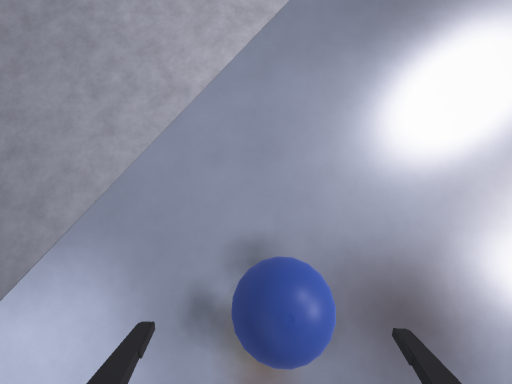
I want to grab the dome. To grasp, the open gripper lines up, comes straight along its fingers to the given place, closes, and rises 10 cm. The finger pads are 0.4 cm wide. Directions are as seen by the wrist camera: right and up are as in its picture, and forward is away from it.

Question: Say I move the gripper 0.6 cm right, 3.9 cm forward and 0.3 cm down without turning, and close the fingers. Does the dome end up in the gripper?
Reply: No.

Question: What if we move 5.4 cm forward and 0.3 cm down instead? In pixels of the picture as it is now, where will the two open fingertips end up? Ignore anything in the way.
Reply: [186, 289] and [350, 293]
